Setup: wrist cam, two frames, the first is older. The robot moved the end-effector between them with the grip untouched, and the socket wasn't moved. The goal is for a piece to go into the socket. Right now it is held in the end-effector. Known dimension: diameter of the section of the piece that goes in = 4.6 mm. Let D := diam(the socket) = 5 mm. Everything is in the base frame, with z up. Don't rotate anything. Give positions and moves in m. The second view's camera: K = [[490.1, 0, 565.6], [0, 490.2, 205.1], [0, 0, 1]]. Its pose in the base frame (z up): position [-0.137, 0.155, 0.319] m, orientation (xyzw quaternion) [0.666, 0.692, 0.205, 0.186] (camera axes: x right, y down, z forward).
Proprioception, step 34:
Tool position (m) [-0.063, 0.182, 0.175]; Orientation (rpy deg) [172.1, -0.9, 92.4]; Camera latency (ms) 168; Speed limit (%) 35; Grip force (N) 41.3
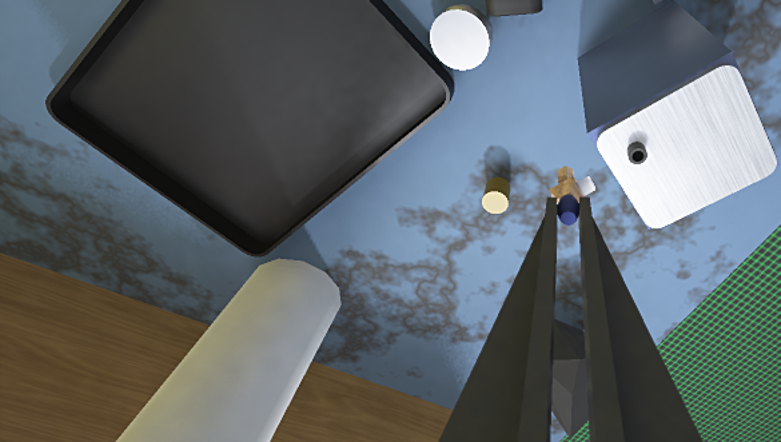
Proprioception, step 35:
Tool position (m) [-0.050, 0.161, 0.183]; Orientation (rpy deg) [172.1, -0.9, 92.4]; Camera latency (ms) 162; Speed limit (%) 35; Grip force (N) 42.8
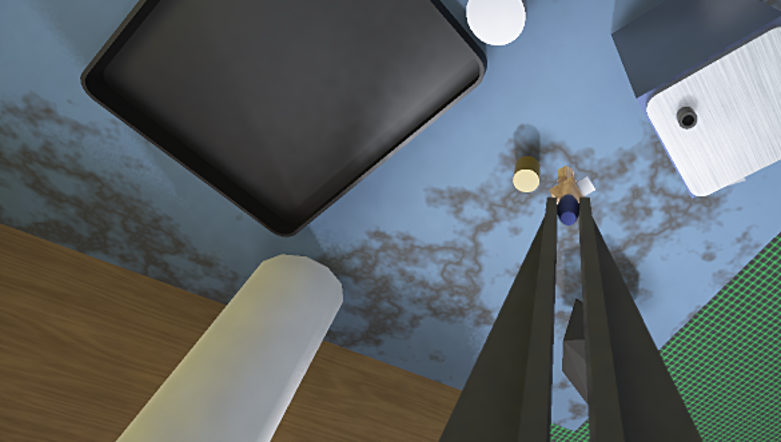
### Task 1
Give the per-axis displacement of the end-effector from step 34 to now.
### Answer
[0.013, -0.021, 0.008]
